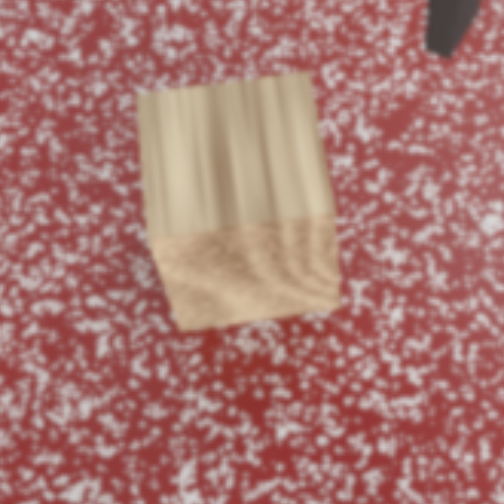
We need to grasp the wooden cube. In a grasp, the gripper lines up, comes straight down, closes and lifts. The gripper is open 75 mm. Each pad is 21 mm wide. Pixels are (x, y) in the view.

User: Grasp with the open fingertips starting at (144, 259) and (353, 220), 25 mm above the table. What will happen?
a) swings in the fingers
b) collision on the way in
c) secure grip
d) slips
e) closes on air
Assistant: c
